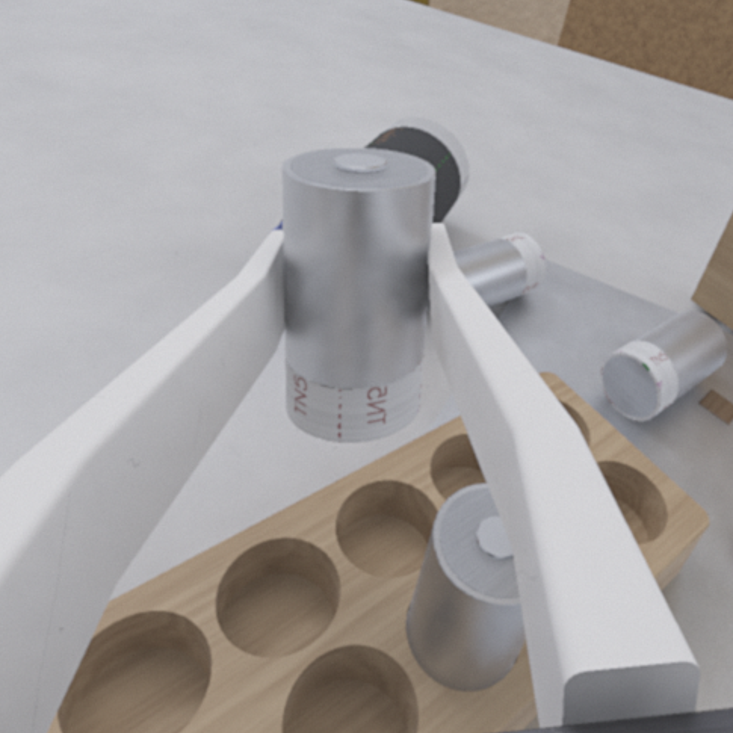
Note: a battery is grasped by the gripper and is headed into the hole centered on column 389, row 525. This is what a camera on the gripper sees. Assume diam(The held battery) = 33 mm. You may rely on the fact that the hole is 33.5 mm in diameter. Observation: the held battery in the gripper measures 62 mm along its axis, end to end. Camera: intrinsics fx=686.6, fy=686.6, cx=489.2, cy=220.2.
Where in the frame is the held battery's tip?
(354, 401)
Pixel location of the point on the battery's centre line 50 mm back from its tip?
(359, 213)
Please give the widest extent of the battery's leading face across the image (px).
135 px
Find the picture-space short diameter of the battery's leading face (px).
78 px
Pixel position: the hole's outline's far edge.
(397, 480)
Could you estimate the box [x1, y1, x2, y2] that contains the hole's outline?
[335, 480, 442, 577]
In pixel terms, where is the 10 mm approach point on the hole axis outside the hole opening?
(394, 506)
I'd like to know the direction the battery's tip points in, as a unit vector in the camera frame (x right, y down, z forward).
[-0.09, 0.94, 0.34]
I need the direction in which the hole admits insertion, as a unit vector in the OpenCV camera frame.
[-0.22, 0.83, 0.52]
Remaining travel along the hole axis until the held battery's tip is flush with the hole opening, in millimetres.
64.2 mm
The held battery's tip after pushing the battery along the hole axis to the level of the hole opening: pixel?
(329, 550)
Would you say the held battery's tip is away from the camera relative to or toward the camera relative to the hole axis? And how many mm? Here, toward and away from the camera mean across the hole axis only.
toward, 11.1 mm
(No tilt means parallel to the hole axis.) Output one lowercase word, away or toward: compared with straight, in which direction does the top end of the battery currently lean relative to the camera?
away
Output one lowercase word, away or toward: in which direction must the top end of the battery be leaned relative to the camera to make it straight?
toward
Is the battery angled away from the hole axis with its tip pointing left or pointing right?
right
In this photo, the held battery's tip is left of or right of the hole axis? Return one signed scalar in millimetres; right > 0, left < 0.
-16.4
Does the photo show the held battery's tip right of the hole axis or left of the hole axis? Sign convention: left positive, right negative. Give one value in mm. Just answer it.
+16.4
